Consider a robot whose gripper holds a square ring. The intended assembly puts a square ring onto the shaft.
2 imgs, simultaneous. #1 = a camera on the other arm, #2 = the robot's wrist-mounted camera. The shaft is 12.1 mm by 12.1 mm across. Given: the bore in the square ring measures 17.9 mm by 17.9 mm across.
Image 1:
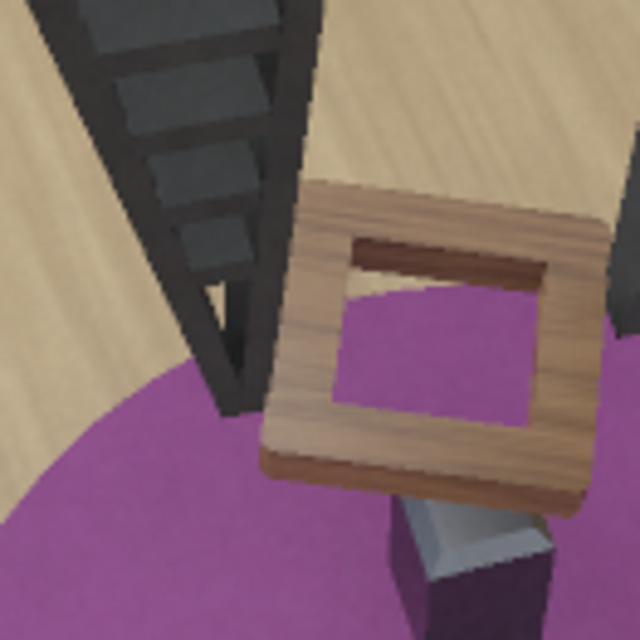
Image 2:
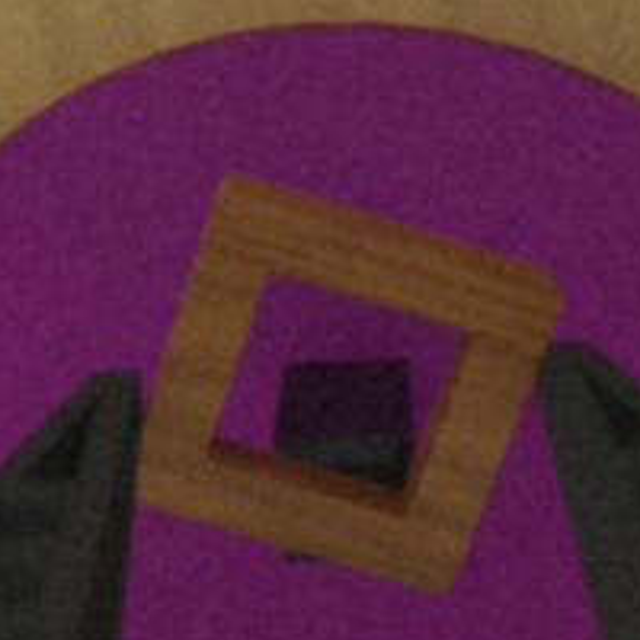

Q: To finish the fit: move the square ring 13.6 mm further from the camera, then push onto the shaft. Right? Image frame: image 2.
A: No. Tilt the square ring's rear end 4 degrees to the left, pivoting on its leading end. Twist it 22 degrees anticlockwise, as seen from its rear end. Then make that move, and guide it straight on.
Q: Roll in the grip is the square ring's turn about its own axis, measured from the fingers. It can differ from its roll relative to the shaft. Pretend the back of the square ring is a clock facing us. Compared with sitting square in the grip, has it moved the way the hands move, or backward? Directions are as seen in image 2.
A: It has moved the way the hands move, 22°.
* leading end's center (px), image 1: (435, 362)
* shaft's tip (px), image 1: (474, 498)
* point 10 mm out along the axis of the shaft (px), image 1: (479, 443)
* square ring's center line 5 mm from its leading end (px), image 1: (440, 333)
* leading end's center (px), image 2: (336, 372)
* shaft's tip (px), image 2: (343, 507)
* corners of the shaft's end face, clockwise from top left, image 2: (291, 464), (389, 461), (395, 550), (299, 553)
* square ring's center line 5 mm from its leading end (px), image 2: (337, 395)
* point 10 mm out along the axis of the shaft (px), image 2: (339, 558)
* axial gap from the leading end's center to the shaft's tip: 2.2 mm
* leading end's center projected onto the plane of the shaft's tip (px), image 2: (336, 362)
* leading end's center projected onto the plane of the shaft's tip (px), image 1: (434, 375)
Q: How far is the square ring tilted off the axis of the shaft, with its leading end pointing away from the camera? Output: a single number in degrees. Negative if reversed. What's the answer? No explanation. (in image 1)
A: +1
